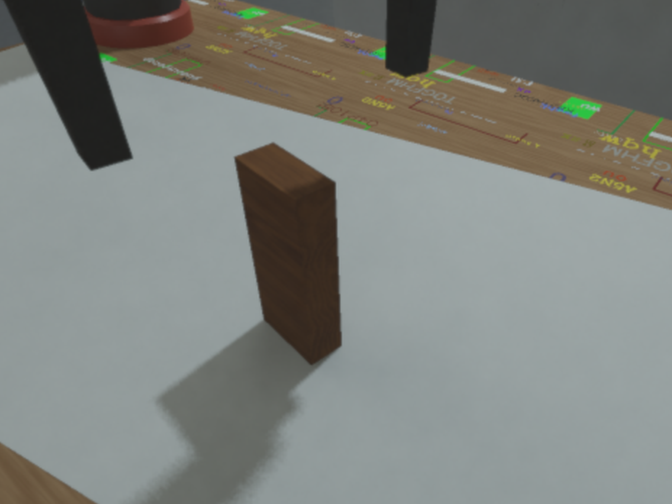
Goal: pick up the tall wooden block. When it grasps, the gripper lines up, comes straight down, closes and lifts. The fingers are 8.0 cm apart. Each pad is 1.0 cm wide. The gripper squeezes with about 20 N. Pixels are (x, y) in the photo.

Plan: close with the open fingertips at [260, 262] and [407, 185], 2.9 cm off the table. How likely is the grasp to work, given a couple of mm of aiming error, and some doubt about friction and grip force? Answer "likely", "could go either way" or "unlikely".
unlikely
